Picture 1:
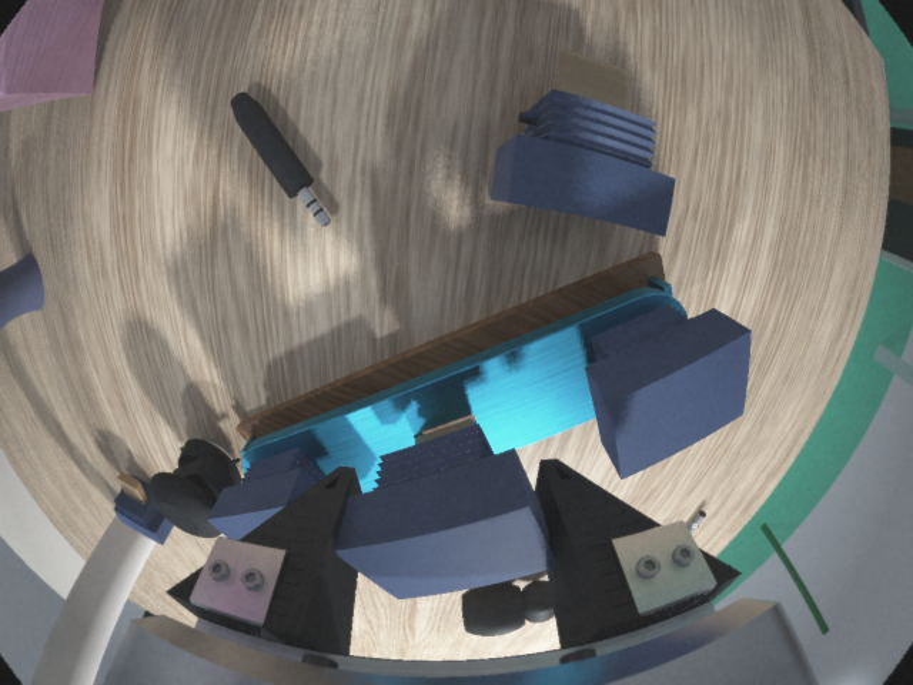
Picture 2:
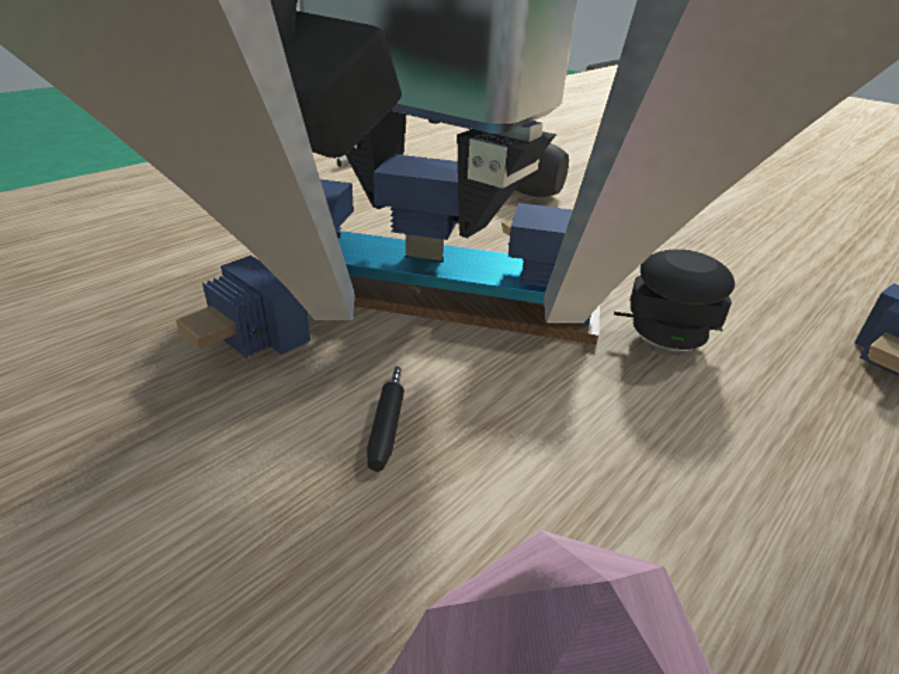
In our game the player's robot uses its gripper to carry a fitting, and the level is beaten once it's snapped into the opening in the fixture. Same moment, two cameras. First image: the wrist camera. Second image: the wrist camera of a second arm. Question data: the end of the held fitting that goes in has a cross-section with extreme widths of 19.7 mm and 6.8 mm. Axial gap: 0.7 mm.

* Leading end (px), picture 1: [447, 435]
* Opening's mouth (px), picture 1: [447, 433]
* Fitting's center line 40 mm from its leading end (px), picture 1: [450, 548]
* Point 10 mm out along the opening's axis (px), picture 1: [448, 456]
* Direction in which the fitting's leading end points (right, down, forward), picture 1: [-0.02, -0.43, 0.90]
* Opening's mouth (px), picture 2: [425, 256]
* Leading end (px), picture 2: [425, 255]
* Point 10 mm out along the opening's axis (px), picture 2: [425, 238]
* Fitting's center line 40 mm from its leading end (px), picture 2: [426, 177]
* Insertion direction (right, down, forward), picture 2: [-0.04, 0.82, 0.57]
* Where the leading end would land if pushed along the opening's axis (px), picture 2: [425, 256]
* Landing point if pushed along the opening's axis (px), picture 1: [447, 433]
